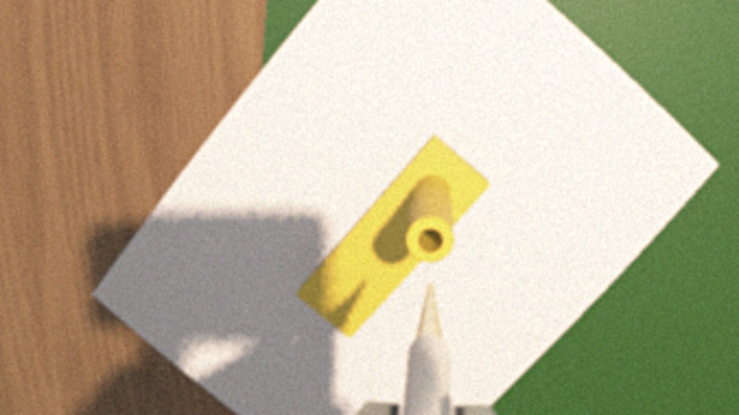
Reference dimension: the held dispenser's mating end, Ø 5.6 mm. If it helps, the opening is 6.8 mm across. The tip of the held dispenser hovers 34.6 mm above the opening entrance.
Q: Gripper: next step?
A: It's lined up and straight, so guide it straight in.
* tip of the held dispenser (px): (430, 284)
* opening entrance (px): (430, 240)
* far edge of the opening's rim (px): (430, 253)
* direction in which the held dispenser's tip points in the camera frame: [0.07, -0.21, 0.97]
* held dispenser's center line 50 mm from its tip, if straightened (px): (427, 388)
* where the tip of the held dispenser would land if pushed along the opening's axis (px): (431, 240)
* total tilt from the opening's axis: 0°
